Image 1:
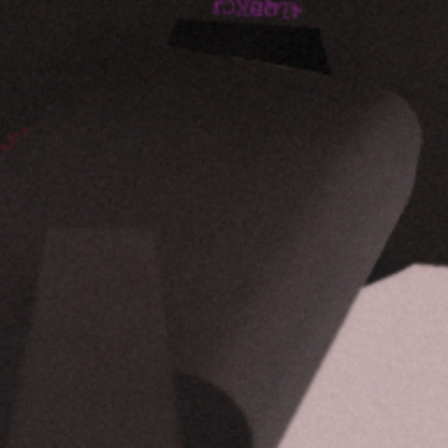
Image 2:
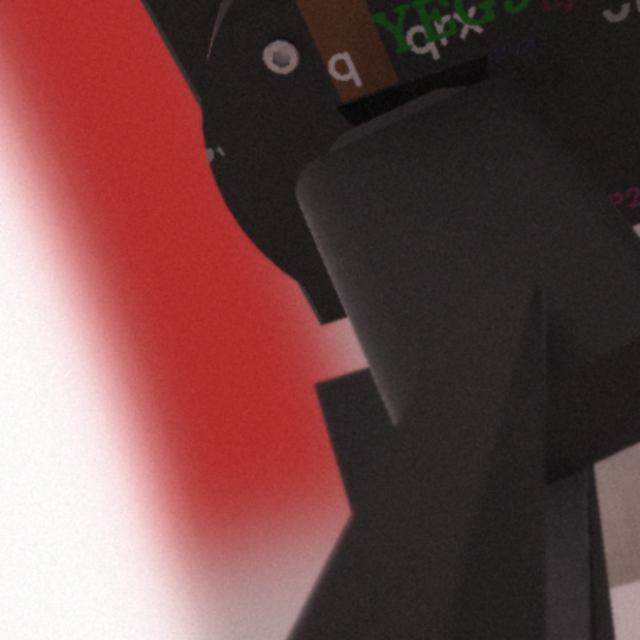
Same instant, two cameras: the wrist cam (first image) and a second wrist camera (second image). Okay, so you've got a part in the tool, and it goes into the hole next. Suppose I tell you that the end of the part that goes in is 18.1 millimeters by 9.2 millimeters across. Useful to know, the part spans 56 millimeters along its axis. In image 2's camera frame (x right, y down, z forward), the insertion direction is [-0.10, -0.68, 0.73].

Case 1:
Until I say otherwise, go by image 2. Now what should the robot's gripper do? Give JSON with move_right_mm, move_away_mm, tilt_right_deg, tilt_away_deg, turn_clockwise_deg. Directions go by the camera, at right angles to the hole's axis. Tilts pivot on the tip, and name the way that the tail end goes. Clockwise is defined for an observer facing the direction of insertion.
{"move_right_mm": 3.4, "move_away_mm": -0.2, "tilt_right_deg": -15, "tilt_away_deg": -1, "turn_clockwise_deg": -1}
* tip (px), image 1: (277, 98)
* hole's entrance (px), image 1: (244, 75)
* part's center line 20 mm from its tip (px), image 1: (209, 187)
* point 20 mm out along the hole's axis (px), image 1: (227, 186)
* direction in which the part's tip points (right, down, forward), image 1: [0.39, -0.53, 0.76]
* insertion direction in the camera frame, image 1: [0.16, -0.63, 0.76]
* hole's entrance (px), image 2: (425, 118)
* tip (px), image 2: (399, 131)
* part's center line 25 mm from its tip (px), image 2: (463, 238)
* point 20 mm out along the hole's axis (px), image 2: (434, 203)
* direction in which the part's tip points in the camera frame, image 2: [-0.34, -0.64, 0.68]
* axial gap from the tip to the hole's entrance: 2.5 mm
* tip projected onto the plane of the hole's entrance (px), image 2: (398, 122)
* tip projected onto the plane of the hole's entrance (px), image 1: (279, 85)
